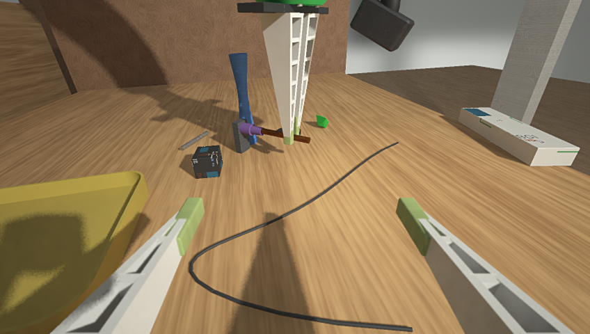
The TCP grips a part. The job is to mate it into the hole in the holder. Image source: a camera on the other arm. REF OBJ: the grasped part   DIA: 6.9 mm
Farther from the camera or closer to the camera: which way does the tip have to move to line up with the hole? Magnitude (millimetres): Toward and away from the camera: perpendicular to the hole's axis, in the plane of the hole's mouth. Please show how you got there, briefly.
Tip at (263, 130), hole at (262, 131)
Gap along the axis ≈ 1.8 mm
Pushed straight in, it lands at (261, 130)
Its miss has a component of 0.8 px closer to the camera
Scale that way ≈ 0.47 px/mm
Offset = 0.8 / 0.47 = 1.7 mm
So: farther, 1.7 mm
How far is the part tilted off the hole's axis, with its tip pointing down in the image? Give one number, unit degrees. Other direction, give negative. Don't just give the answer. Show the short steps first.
Tip at (263, 130)
50 mm back along its center line: (301, 138)
If it were straight, that would be at (301, 137)
The difference has a component of 1.4 px down in the image
At about 0.93 px/mm, that's 1.4 / 0.93 = 1.5 mm
Its rear end leans asin(1.5 / 50) = 2° that way, so its tip points up in the image
So: -2
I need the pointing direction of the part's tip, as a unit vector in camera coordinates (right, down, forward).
[-0.88, -0.23, 0.43]
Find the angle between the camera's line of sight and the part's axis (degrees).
58°
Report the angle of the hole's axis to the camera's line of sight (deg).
57°
